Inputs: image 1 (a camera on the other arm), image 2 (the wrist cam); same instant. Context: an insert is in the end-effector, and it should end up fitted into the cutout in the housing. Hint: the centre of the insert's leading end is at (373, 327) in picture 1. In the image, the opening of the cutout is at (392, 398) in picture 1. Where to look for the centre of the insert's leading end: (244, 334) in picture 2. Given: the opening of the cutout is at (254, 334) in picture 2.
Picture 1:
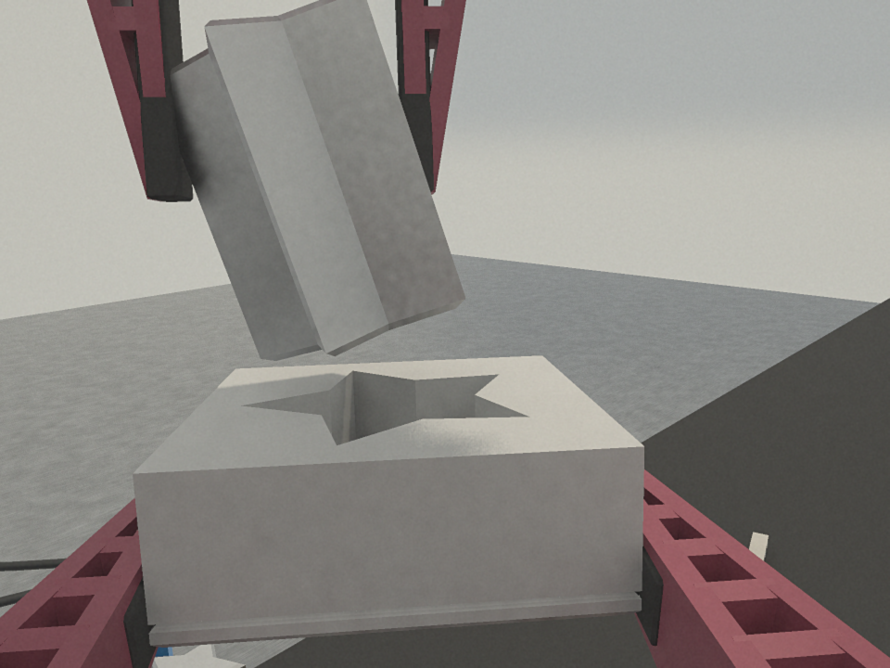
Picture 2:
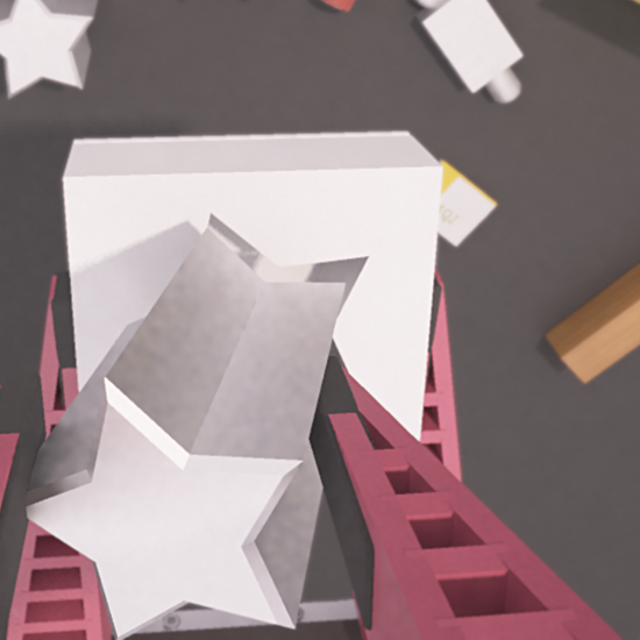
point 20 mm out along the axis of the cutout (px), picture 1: (388, 279)
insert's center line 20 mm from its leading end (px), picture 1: (333, 216)
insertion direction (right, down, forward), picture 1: [0.03, 0.99, 0.16]
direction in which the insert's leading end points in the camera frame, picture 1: [0.32, 0.93, 0.17]
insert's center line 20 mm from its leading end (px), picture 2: (217, 397)
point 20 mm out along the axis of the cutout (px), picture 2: (268, 394)
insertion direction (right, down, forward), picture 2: [-0.08, -0.36, 0.93]
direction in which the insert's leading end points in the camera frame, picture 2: [0.21, -0.34, 0.91]
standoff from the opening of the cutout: 11.2 mm
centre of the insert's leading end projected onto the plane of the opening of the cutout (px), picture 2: (238, 304)
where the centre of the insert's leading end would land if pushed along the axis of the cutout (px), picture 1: (375, 390)
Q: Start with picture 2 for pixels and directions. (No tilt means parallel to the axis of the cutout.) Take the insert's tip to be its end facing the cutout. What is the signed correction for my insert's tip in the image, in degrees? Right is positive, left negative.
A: -17°
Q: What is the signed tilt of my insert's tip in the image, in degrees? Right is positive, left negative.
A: 17°
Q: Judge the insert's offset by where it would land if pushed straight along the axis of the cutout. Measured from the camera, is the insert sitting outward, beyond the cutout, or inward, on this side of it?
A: Inward
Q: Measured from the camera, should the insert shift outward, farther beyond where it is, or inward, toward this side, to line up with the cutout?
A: Outward
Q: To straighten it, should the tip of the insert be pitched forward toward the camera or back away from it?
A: The tip should be pitched forward toward the camera.
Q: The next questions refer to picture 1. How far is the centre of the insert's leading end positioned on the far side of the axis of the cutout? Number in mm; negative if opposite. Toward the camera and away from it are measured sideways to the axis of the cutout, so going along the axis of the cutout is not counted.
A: 6.2
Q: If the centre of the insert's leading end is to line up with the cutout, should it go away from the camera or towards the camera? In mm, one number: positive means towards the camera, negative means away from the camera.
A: 6.2
